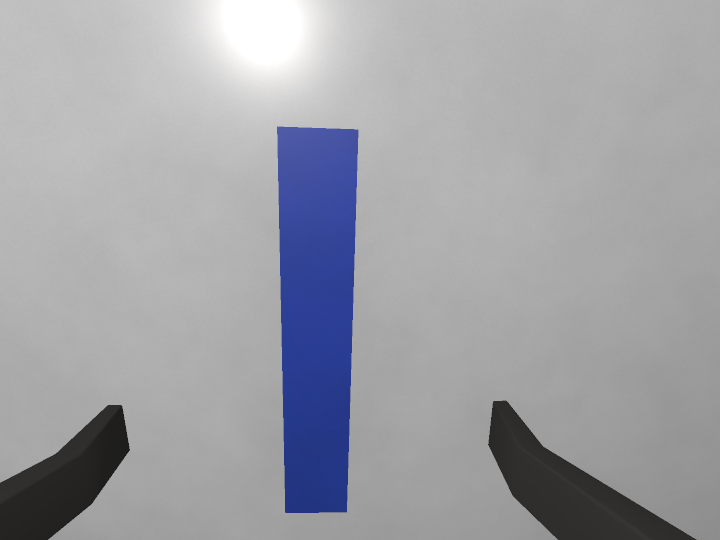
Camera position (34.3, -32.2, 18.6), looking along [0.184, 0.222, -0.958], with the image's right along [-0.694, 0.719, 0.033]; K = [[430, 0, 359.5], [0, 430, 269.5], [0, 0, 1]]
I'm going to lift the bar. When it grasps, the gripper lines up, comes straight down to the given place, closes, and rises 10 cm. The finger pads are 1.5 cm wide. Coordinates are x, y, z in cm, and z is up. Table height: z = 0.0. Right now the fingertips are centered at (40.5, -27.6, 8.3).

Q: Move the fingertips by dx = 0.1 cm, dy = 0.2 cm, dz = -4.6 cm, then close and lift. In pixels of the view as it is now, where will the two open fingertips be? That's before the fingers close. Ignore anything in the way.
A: (188, 355) and (452, 353)

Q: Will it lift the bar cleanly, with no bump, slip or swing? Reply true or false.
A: false

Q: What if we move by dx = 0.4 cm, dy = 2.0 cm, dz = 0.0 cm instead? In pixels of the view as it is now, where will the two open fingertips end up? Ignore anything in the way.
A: (176, 476) and (524, 470)

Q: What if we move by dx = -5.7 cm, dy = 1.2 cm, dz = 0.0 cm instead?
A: (295, 318) and (679, 316)

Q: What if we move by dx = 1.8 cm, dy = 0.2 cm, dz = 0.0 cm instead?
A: (93, 471) and (447, 466)

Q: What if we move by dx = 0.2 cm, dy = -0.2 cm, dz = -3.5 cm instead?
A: (165, 366) and (450, 364)

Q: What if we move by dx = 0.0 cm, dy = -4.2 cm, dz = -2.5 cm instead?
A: (52, 298) and (379, 298)

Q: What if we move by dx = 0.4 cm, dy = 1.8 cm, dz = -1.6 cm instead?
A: (187, 436) and (499, 432)

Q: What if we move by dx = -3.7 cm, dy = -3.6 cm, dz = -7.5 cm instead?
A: (196, 203) and (443, 204)
